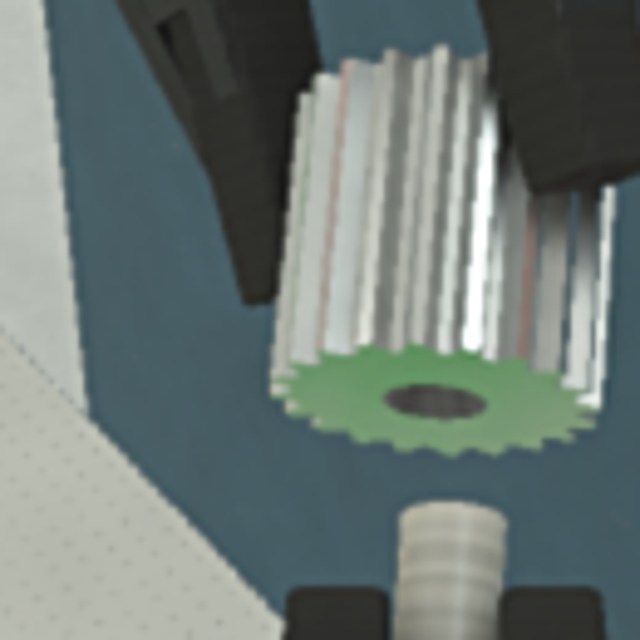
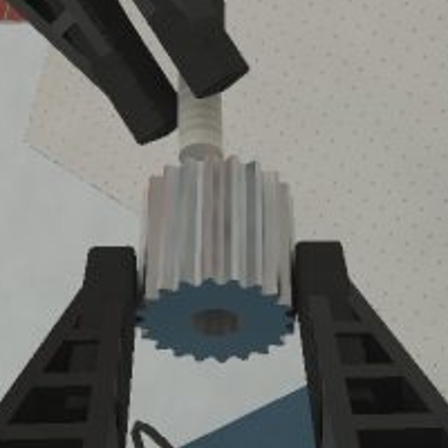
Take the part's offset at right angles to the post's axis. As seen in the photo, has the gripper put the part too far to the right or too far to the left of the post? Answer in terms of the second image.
It has put it too far to the right.
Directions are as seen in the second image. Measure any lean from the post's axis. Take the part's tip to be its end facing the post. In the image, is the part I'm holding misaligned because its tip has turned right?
Yes
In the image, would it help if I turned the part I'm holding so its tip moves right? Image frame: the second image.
No
